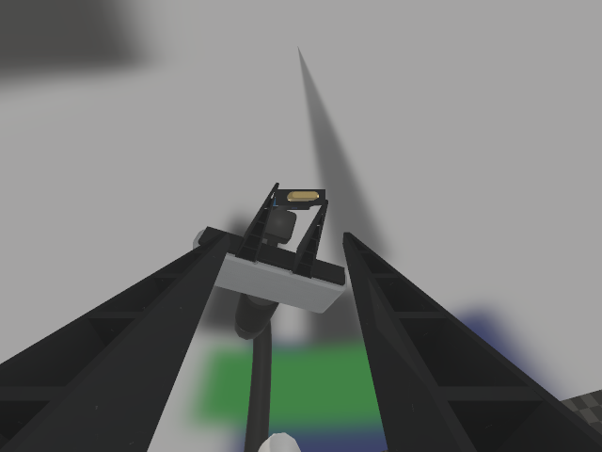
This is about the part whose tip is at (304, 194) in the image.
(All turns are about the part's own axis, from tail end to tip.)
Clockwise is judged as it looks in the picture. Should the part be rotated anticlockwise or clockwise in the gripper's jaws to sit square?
clockwise

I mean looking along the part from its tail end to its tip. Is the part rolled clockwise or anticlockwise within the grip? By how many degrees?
clockwise, 19°

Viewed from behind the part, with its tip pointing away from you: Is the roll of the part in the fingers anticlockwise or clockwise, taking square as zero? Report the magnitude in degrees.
clockwise, 19°

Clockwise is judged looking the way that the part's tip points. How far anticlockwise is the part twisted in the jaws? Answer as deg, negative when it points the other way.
-19
